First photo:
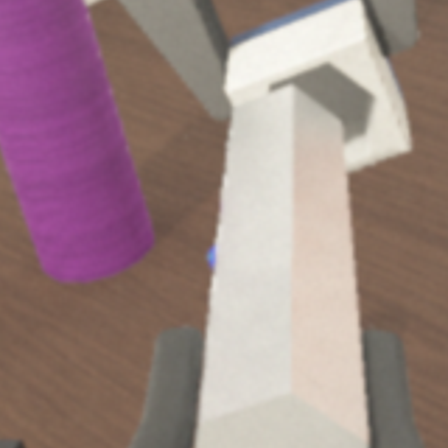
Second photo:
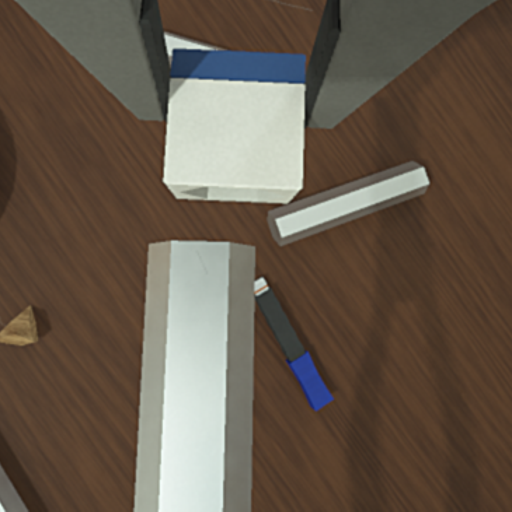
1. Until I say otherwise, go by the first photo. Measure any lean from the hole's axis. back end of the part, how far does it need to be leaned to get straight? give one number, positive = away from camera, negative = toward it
+2°
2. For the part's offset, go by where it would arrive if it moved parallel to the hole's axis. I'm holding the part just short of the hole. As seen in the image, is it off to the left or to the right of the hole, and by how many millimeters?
To the left, 5.6 mm
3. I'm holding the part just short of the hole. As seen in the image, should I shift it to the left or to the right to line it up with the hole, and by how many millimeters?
To the right, 5.6 mm
